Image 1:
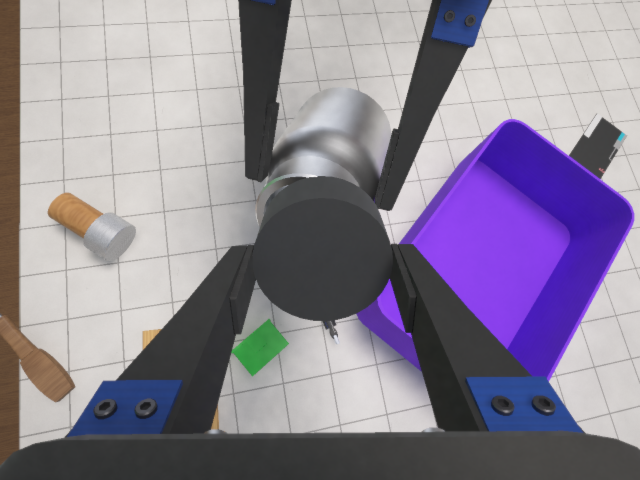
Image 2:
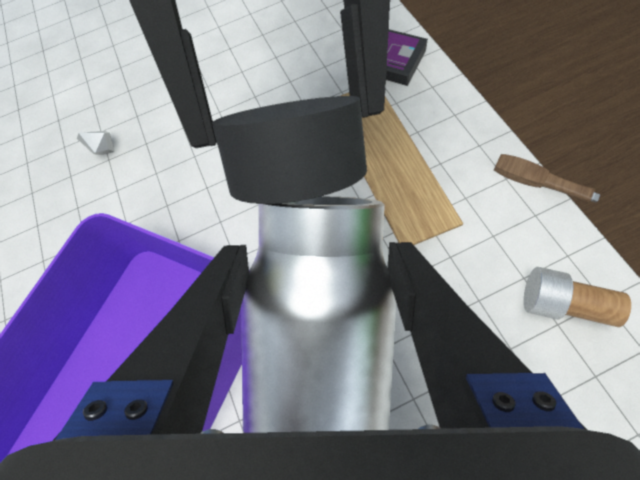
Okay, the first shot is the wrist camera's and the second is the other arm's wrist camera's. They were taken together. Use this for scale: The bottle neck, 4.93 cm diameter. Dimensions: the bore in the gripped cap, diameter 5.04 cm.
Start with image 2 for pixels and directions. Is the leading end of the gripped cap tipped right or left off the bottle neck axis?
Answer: right

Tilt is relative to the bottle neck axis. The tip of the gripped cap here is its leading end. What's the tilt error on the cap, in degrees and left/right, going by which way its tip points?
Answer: 10.2° right

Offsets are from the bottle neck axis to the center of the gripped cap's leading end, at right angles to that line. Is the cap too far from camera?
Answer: No

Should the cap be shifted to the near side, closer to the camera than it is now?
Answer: No

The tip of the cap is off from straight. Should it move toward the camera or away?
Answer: toward

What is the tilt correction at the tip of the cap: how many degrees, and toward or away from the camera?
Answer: 14.2° toward the camera
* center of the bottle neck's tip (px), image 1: (305, 222)
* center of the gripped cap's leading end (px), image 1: (322, 234)
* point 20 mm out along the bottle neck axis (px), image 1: (294, 249)
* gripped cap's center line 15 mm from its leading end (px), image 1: (322, 250)
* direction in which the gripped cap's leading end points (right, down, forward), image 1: [0.00, -0.43, 0.90]
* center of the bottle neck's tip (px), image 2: (321, 200)
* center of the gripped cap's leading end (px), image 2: (298, 179)
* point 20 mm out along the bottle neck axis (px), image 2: (322, 148)
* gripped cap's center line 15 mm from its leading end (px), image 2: (291, 140)
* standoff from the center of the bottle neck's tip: 8.0 mm
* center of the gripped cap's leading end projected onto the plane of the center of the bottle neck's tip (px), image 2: (298, 200)
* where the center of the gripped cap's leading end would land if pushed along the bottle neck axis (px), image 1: (326, 224)
